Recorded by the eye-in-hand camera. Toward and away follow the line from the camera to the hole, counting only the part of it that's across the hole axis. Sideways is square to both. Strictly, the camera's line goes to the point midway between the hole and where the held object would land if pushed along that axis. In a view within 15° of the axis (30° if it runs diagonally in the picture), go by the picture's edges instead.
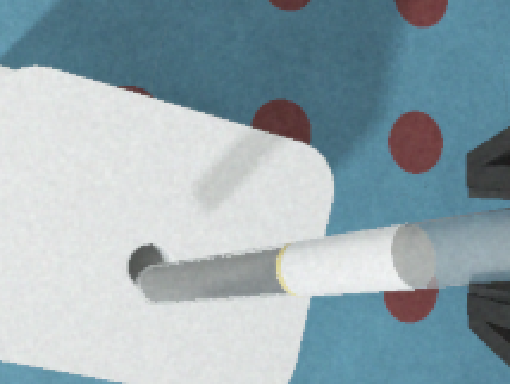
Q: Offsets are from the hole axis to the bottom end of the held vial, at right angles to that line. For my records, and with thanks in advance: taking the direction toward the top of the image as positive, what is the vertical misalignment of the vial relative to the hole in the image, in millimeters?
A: -3.5 mm

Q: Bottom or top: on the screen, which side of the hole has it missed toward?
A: bottom

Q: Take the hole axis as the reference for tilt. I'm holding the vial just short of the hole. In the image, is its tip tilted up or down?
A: Down

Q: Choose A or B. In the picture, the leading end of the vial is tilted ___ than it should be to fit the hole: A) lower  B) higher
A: A

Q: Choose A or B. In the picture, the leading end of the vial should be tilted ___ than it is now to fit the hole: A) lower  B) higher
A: B

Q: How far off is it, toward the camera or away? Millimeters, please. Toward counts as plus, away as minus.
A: +2.8 mm

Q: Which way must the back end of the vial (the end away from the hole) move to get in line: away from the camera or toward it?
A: Toward it

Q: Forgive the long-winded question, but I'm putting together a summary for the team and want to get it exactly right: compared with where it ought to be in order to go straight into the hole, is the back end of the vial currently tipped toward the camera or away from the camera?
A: Away

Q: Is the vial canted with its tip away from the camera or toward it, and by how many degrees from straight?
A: Tip toward the camera, 8°
